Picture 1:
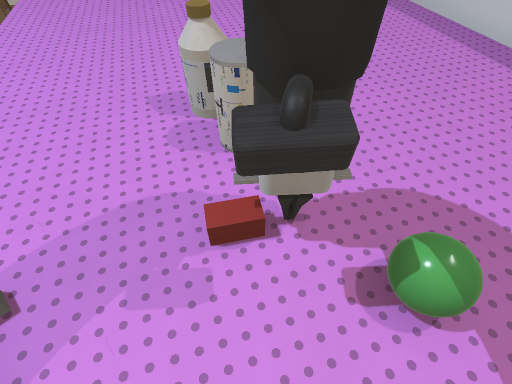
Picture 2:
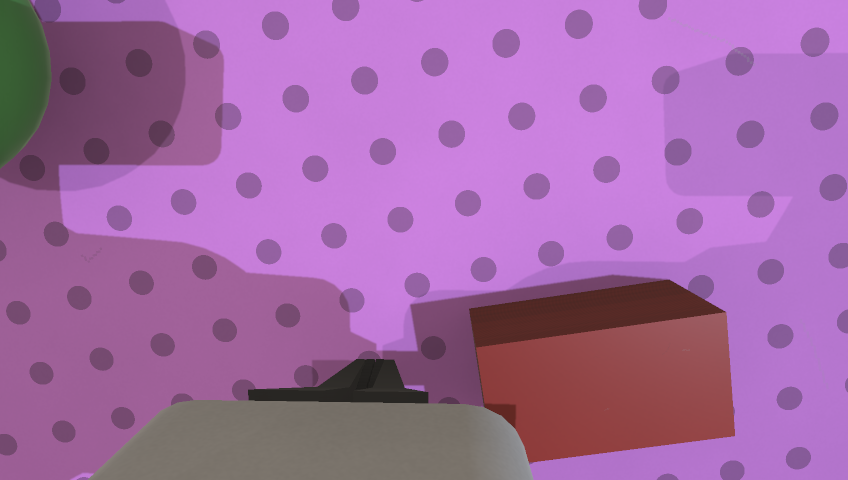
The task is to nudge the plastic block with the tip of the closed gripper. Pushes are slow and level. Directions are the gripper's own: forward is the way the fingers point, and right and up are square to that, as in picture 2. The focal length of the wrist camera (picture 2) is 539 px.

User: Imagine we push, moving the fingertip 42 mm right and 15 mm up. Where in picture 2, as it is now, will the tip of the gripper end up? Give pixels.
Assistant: (532, 338)

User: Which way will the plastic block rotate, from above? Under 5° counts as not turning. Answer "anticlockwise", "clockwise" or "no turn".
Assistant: clockwise
